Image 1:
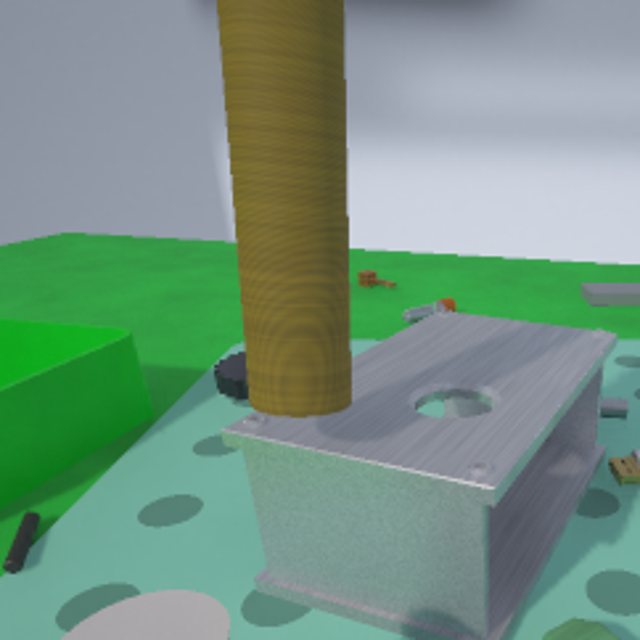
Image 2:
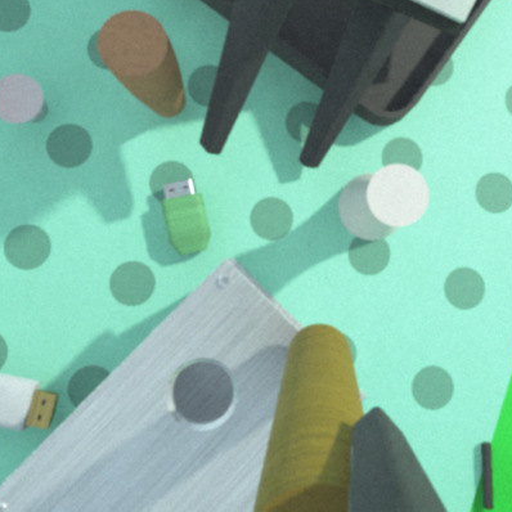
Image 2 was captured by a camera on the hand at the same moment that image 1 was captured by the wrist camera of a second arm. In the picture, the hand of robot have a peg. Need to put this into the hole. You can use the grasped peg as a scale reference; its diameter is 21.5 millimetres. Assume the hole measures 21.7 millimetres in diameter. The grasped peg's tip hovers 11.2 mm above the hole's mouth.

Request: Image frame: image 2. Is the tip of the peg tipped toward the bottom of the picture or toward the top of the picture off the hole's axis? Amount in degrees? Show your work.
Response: Tip at [319, 354]
50 mm back along its center line: [319, 406]
If it were straight, that would be at [338, 389]
The difference has a component of 17.5 px toward the bottom of the picture
At about 4.06 px/mm, that's 17.5 / 4.06 = 4.3 mm
Its tail end leans asin(4.3 / 50) = 5° that way, so its tip points toward the top of the picture
So: up, 5°
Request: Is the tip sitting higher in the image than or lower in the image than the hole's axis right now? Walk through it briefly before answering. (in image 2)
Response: Tip at [319, 354], hole at [202, 393]
Gap along the axis ≈ 11.2 mm
Pushed straight in, it lands at [316, 349]
Its miss has a component of 42.2 px toward the top of the picture
Scale that way ≈ 2.89 px/mm
Offset = 42.2 / 2.89 = 14.6 mm
So: higher
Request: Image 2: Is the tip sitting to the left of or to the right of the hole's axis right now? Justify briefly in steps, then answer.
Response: Tip at [319, 354], hole at [202, 393]
Gap along the axis ≈ 11.2 mm
Pushed straight in, it lands at [316, 349]
Its miss has a component of 114.0 px to the right
Scale that way ≈ 2.84 px/mm
Offset = 114.0 / 2.84 = 40.1 mm
So: right
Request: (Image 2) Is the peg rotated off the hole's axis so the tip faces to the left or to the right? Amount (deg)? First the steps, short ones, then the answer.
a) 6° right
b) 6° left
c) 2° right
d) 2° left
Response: Tip at [319, 354]
50 mm back along its center line: [319, 406]
If it were straight, that would be at [338, 389]
The difference has a component of 19.4 px to the left
At about 3.93 px/mm, that's 19.4 / 3.93 = 4.9 mm
Its tail end leans asin(4.9 / 50) = 6° that way, so its tip points to the right
So: a
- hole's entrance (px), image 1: [454, 398]
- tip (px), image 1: [302, 401]
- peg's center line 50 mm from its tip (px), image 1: [289, 151]
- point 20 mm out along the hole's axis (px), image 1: [452, 326]
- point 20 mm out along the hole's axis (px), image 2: [195, 409]
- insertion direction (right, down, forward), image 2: [-0.10, 0.09, 0.99]
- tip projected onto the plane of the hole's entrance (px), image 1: [308, 446]
